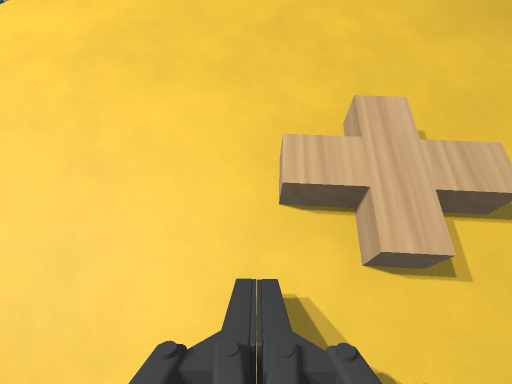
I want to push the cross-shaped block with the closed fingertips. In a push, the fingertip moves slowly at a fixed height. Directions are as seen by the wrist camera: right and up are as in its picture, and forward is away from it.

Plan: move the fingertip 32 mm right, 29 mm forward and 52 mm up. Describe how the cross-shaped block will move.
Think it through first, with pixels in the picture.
The push goes from (256, 301) to (320, 174).
In the picture, it goes mostly up.
The center of mass is at (386, 174).
The push's line passes left of the center of mass.
Pushing up, left of the center of mass, turns it clockwise.
Answer: It slides, and turns clockwise by about 20° (seen from above).
